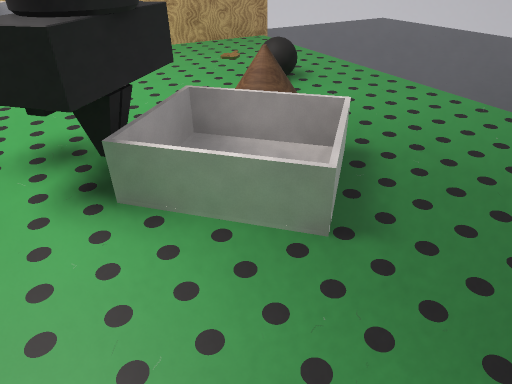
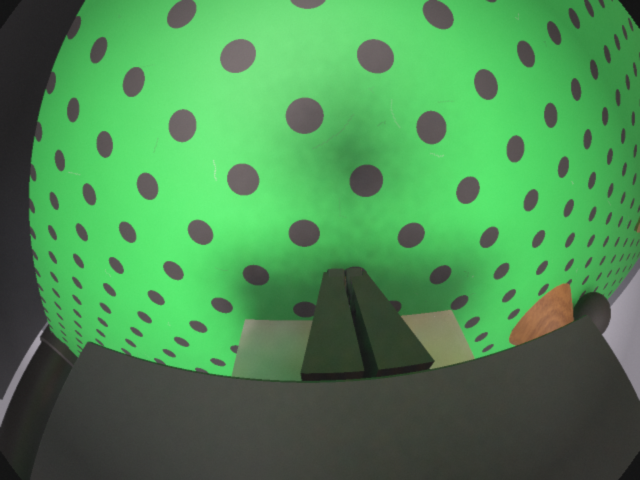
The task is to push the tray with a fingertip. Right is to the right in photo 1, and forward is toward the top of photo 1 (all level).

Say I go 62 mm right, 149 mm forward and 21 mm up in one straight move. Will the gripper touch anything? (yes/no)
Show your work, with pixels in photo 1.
Path of the gripper's tip: [113, 153] to [212, 73]
Height above the table: 7 mm to 28 mm
Nothing is in the way.
Answer: no
